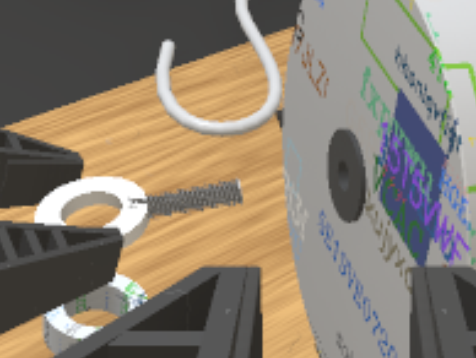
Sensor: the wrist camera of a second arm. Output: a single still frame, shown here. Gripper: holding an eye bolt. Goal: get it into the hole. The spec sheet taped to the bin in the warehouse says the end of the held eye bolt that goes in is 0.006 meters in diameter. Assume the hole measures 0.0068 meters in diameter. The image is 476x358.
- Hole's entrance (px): (343, 175)
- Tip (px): (240, 191)
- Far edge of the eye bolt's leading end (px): (239, 191)
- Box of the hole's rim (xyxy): [337, 160, 349, 191]
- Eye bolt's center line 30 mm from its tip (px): (98, 215)
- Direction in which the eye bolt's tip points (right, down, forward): [0.98, -0.16, 0.15]
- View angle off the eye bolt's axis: 86.0°
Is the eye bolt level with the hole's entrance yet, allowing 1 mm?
No
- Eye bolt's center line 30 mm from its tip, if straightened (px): (98, 204)
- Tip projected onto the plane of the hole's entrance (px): (343, 181)
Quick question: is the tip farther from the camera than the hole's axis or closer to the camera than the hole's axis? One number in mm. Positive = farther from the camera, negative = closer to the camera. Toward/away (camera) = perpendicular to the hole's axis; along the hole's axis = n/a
0.3
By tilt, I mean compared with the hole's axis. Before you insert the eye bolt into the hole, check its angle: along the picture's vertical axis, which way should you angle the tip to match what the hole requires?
Down
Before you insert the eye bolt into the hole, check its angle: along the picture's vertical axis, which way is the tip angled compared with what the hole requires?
Up
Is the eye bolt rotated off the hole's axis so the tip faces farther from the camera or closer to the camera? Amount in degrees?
Closer, 11.6°
